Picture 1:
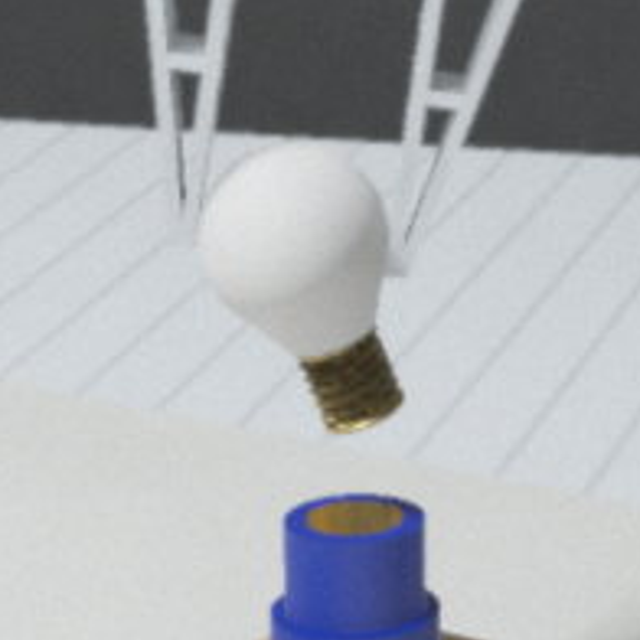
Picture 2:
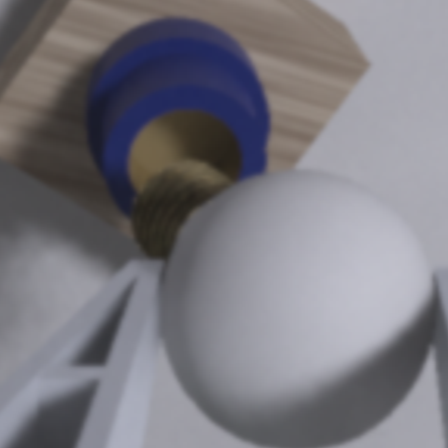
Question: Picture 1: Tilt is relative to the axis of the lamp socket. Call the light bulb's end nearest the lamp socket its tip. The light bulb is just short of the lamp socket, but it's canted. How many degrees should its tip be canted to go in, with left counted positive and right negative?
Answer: +20°
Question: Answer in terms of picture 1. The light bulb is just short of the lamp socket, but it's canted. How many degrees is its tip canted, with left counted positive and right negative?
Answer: -20°
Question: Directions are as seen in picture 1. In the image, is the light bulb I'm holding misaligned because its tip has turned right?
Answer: Yes
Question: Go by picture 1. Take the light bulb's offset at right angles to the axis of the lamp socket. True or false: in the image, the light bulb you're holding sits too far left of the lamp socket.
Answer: False
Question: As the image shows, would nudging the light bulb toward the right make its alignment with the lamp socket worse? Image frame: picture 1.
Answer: Yes
